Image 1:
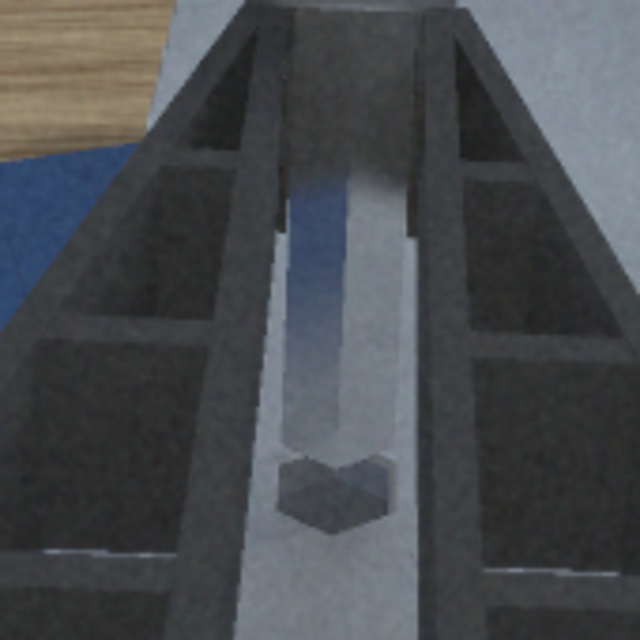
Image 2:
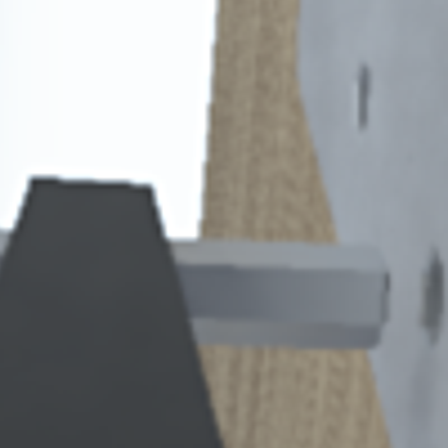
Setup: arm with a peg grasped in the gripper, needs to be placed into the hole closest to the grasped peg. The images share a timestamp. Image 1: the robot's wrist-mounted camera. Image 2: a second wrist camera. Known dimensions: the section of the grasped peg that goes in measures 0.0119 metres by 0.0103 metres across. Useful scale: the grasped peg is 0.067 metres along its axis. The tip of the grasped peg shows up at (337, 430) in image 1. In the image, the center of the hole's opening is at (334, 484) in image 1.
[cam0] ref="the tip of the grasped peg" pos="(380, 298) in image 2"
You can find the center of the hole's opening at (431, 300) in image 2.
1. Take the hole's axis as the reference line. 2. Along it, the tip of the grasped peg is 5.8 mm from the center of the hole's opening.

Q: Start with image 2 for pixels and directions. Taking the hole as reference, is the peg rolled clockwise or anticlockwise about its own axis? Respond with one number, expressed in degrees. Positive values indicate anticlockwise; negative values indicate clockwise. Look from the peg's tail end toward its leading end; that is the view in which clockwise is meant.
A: 0
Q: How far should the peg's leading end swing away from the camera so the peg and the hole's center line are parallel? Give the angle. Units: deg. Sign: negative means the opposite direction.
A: 0
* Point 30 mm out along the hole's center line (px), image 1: (347, 198)
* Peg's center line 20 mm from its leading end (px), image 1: (346, 240)
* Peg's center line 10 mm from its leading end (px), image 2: (292, 295)
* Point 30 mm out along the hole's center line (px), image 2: (164, 290)
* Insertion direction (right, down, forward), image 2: [1.00, 0.06, 0.02]
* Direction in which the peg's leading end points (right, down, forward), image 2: [1.00, 0.06, 0.03]
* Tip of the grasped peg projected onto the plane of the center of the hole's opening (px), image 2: (431, 299)
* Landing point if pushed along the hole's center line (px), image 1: (335, 484)
